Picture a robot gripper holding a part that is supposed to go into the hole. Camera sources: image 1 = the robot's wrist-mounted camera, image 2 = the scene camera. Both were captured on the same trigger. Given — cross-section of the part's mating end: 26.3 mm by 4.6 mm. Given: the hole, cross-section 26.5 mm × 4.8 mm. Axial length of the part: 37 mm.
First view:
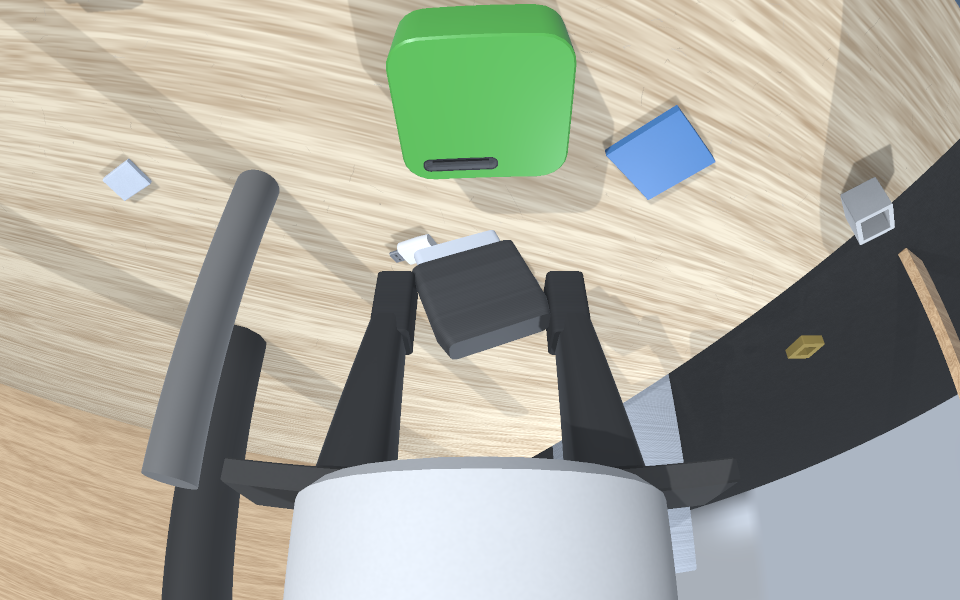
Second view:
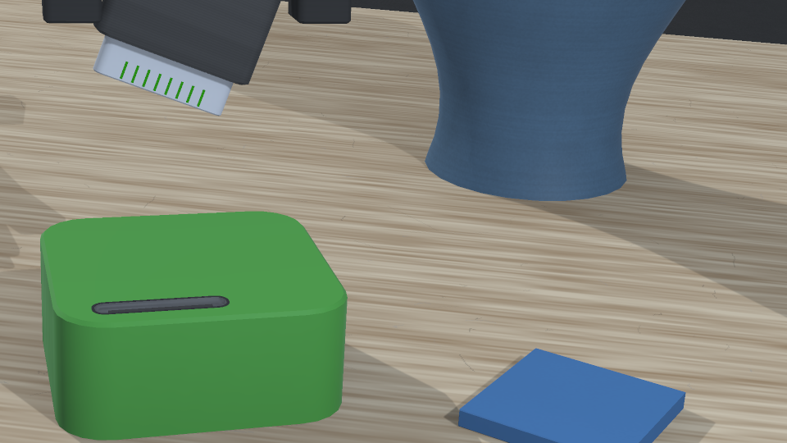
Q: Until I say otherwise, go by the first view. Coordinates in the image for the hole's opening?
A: (460, 164)
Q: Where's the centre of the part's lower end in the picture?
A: (455, 244)
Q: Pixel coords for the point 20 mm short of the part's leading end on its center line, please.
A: (478, 291)
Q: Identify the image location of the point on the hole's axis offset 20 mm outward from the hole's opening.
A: (459, 201)
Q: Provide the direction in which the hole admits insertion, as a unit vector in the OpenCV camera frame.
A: [0.00, -0.83, 0.56]
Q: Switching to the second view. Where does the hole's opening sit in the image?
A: (161, 305)
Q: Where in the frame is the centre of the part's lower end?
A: (157, 93)
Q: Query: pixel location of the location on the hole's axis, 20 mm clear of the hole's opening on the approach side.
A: (161, 211)
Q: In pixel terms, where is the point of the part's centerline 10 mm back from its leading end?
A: (175, 44)
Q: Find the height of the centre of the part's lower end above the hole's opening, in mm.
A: 43 mm
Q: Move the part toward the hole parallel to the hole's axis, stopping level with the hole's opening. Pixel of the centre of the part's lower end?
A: (156, 296)
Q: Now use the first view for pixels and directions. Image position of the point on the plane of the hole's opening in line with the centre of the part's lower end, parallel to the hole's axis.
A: (458, 155)
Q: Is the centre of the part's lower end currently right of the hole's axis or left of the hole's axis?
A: Left
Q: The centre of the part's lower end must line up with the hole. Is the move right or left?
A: Right
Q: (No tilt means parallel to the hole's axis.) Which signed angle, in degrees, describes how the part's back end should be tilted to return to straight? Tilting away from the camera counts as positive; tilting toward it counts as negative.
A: +7.0°
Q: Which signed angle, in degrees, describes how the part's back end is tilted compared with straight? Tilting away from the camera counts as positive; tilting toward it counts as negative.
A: -7.0°
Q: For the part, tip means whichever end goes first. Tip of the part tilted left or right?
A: Left
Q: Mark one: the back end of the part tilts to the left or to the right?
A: right
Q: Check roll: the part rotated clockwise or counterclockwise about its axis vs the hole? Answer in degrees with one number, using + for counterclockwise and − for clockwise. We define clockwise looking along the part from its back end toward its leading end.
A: -2.4
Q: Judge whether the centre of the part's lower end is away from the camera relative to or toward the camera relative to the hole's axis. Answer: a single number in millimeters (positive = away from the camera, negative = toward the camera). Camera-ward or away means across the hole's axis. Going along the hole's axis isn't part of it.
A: -4
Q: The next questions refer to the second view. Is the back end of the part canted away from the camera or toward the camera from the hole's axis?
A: Away
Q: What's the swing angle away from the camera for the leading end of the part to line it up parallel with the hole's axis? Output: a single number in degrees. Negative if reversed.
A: 7.9
